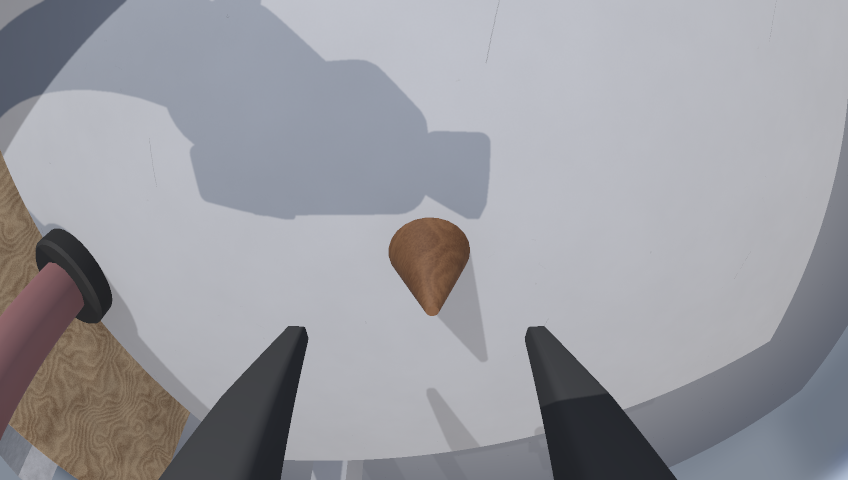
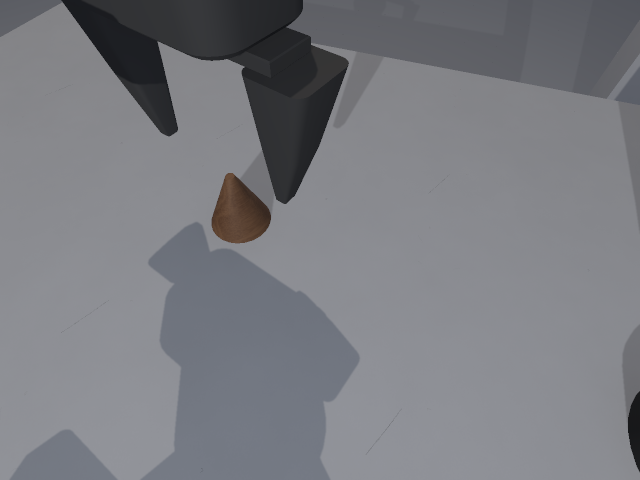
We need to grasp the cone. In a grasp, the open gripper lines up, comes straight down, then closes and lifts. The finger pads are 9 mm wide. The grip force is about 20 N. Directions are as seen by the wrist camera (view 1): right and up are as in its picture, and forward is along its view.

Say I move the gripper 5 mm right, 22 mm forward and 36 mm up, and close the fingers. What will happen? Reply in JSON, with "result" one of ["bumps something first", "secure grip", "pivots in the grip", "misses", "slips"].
{"result": "misses"}

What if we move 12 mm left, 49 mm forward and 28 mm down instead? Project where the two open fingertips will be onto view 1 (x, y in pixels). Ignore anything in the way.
(317, 357) and (475, 359)

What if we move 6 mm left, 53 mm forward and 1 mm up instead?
(328, 305) and (488, 305)

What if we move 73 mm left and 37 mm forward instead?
(209, 305) and (358, 314)

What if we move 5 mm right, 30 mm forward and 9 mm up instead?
(336, 298) and (519, 298)

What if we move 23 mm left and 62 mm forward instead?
(303, 303) and (454, 305)
